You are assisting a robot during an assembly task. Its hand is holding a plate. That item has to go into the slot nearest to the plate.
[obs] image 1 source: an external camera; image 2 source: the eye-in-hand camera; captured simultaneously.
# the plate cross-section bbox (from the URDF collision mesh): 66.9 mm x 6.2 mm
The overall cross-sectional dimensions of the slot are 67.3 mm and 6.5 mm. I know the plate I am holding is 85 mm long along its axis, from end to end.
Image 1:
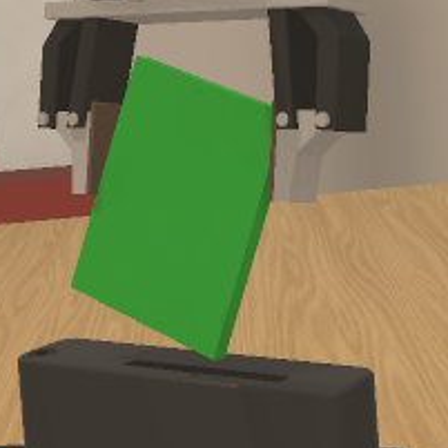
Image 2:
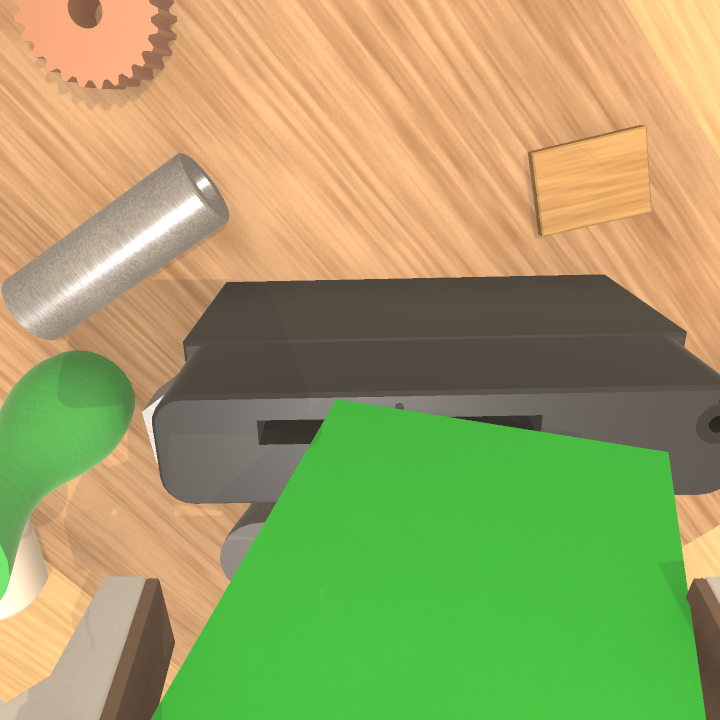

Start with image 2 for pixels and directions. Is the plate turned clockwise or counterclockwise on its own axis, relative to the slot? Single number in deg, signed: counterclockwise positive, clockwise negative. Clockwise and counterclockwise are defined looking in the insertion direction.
-1
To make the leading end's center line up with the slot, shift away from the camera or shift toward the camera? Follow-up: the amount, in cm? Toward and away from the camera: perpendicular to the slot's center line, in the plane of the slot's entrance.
0.32 cm away
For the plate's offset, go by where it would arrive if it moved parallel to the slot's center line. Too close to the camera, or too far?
Too close.
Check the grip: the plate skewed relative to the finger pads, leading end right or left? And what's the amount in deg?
17° right
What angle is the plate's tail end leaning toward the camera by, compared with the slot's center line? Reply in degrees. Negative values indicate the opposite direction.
-6
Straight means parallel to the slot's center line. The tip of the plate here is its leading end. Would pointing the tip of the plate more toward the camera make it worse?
Yes
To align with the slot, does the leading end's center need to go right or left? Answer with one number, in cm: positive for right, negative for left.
-1.91
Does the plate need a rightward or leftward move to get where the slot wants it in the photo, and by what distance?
Leftward, 19.1 mm
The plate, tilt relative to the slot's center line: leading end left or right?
right
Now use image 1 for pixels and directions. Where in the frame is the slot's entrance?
[204, 370]
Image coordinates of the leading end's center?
[145, 321]
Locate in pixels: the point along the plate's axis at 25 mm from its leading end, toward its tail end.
[165, 252]
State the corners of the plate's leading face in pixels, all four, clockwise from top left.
[70, 287], [82, 286], [224, 358], [213, 360]
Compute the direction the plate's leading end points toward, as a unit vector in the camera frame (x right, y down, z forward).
[-0.28, 0.96, 0.05]
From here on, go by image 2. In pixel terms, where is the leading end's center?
[490, 435]
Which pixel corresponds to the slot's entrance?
[399, 430]
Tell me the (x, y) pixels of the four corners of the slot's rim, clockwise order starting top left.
[256, 420], [542, 415], [540, 439], [258, 444]
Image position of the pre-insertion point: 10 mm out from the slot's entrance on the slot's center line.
[402, 451]
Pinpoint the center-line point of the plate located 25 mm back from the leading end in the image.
[471, 520]
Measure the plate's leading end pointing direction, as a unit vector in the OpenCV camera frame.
[0.30, -0.51, 0.80]
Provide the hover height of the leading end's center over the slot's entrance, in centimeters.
1.77
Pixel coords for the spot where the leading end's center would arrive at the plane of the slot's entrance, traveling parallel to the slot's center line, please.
[475, 398]
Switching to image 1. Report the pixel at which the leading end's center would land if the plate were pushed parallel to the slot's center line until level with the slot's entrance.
[149, 372]
